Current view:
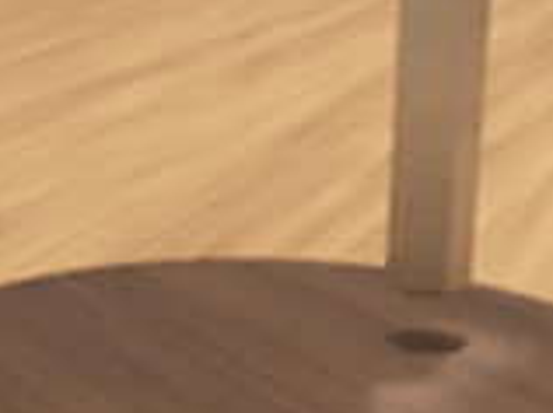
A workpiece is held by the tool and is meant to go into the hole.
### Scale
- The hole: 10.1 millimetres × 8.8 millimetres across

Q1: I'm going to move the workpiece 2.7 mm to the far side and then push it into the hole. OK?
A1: Not yet. Roll the workpiece 13.6 degrees counterclockwise, as seen from its back end. Then make that move, and push it straight in.
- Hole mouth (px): (427, 339)
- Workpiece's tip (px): (428, 286)
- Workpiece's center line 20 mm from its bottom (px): (438, 109)
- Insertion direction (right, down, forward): [-0.09, 0.94, 0.32]
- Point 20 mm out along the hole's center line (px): (439, 170)
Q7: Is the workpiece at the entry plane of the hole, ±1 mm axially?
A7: No
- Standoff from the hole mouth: 7.2 mm
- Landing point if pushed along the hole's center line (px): (423, 346)
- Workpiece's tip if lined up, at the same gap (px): (431, 279)
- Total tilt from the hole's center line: 1.0 degrees
